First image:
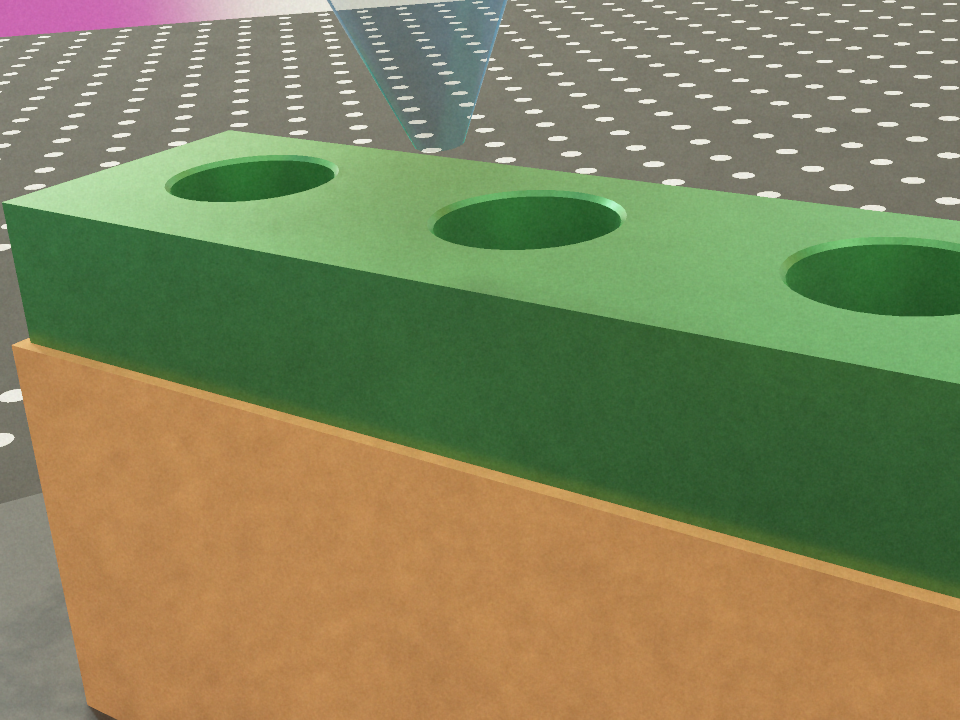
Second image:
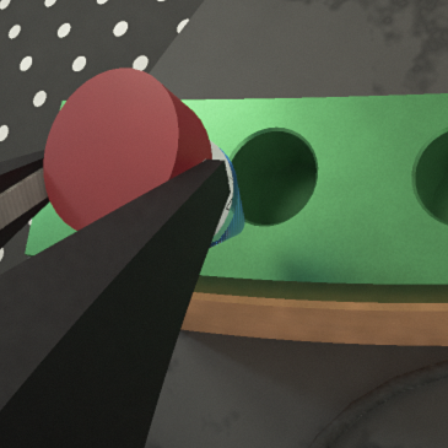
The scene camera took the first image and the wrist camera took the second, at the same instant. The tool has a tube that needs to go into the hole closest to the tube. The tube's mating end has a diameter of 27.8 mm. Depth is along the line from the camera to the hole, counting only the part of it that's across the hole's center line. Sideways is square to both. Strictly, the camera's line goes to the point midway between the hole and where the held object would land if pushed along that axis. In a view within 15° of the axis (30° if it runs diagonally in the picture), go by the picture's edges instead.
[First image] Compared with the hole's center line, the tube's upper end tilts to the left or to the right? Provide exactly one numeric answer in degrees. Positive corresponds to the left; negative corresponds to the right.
3
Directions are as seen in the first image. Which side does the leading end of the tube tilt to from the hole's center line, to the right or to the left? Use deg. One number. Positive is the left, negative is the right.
-3
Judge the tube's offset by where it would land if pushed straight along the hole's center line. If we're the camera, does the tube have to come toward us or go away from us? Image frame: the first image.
away from us
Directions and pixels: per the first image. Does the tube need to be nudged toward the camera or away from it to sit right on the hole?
Away from it
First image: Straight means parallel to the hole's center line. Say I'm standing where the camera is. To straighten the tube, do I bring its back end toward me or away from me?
Away
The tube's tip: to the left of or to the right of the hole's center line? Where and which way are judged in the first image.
Left
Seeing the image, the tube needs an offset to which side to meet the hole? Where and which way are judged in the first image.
The right
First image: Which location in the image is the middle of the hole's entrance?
(526, 217)
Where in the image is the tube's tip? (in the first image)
(439, 143)
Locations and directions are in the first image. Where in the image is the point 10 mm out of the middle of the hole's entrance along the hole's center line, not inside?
(523, 154)
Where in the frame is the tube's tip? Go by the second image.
(233, 223)
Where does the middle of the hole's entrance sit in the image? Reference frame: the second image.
(269, 175)
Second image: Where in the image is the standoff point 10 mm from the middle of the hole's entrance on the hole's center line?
(255, 161)
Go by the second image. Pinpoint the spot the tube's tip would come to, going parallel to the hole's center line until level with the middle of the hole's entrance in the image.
(258, 241)
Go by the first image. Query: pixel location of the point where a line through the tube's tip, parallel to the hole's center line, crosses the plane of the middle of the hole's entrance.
(447, 254)
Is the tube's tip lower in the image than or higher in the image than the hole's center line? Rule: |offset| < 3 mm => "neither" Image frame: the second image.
Lower
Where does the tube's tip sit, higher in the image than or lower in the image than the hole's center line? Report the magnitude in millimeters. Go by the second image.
17 mm lower
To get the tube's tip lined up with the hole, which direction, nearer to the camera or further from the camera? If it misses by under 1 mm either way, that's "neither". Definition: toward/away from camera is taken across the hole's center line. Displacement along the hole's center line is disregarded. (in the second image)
Further
